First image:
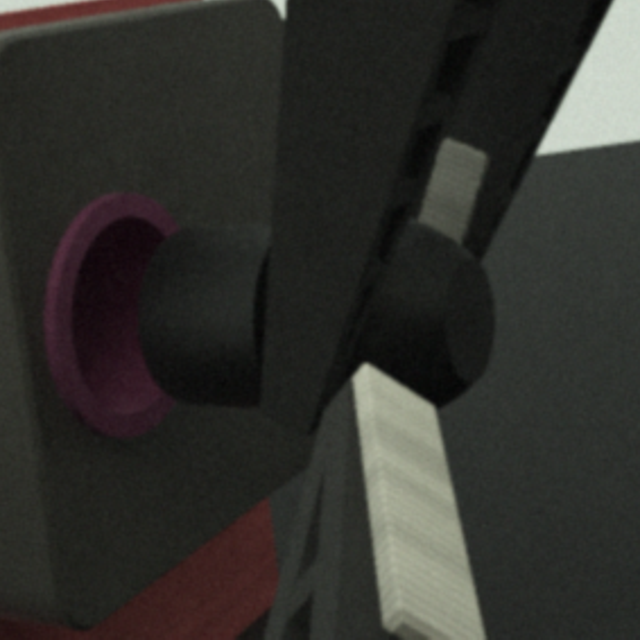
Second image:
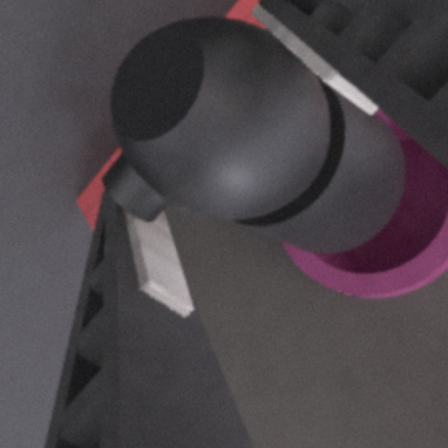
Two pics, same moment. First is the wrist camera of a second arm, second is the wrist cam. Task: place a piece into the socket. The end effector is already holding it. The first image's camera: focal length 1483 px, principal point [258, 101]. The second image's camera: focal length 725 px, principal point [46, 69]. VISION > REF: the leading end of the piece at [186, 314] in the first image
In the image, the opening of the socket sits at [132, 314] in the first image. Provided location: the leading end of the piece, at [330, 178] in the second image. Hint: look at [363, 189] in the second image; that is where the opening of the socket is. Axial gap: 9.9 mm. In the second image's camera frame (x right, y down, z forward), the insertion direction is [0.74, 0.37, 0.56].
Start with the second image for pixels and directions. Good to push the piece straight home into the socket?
Yes. It's lined up and straight, so push it straight in.
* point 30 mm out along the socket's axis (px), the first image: [290, 317]
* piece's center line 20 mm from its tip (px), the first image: [293, 316]
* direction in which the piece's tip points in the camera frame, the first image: [-0.85, 0.06, 0.52]
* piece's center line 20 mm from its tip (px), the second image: [269, 144]
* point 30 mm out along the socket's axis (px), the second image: [275, 140]
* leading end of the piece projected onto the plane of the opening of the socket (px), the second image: [357, 193]
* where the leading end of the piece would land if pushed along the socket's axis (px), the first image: [136, 313]
